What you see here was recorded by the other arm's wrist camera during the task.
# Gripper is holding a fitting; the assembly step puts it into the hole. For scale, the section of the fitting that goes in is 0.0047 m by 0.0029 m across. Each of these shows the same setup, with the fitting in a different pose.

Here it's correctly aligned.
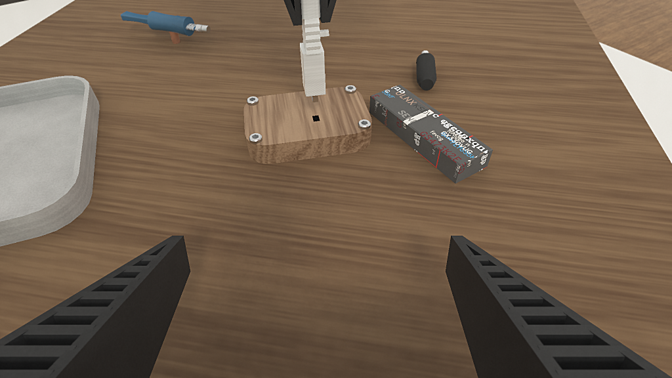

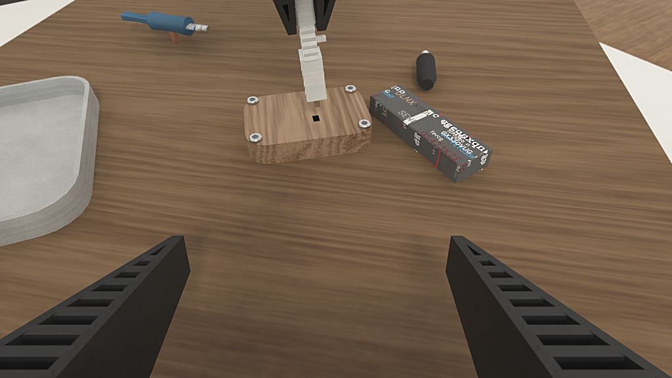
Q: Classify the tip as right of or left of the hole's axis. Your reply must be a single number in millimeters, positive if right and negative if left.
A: 1.0
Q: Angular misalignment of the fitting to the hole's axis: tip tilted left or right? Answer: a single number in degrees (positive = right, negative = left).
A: 4
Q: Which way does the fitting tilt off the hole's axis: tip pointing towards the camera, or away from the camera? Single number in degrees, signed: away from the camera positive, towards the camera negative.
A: 0
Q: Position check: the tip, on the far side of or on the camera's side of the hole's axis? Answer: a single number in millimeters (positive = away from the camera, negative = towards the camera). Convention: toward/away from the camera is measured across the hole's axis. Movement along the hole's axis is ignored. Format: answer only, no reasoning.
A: -1.8
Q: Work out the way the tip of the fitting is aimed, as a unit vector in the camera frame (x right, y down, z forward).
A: [0.09, 0.68, 0.73]
